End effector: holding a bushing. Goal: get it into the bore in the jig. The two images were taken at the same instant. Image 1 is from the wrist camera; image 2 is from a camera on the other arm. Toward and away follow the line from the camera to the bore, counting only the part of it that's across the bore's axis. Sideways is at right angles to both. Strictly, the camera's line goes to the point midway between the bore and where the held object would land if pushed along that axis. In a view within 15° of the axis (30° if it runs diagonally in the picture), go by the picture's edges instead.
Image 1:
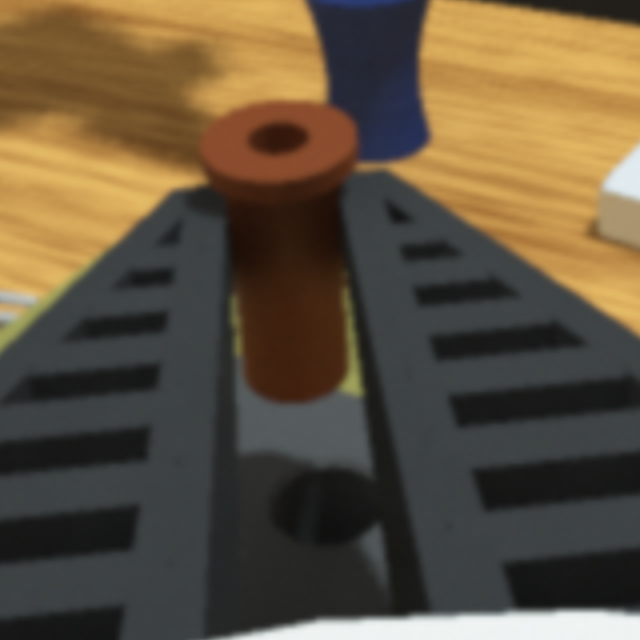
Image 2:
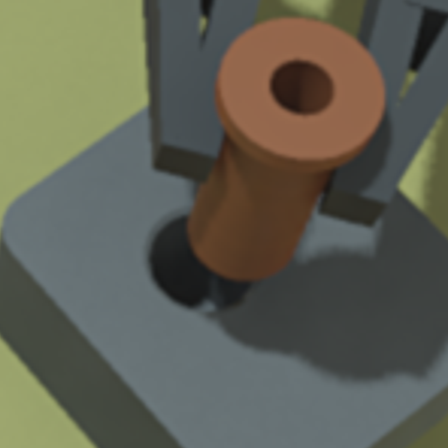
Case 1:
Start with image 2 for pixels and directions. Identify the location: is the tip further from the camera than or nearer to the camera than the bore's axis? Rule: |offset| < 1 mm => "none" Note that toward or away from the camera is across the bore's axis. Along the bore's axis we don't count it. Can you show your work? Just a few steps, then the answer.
Image 2: tip at [242, 231], bore at [203, 259]
Image 1: tip at [296, 367], bore at [328, 500]
Let g be the gap along the axis, d the offset away from image 2's camera, and s the offset to the right in image 2
s ≈ 2.3 mm
In image 2 it looks 3.5 mm out along the axis: 0.45 g + 0.89 d - 0.01 s = 3.5
In image 1 it looks 11.3 mm out along the axis: 0.75 g - 0.66 d + 0.08 s = 11.3
Solving: g = 12.7 mm, d = -2.4 mm
So: nearer
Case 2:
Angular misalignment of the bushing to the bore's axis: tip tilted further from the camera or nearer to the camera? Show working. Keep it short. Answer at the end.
If it were straight, the bushing would be seen about 28° from end-on
It's seen about 31° from end-on
Its upper end leans 31 - 28 = 3° further from the camera, so its tip points nearer to the camera
So: nearer
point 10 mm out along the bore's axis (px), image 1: [321, 410]
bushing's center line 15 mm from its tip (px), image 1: [285, 227]
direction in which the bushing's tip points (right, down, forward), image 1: [0.05, 0.91, 0.41]
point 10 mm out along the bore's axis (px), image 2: [222, 212]
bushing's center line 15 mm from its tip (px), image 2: [278, 144]
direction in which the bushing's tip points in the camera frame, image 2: [-0.03, 0.43, 0.90]
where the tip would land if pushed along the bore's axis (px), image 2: [217, 290]
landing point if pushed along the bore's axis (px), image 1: [305, 481]
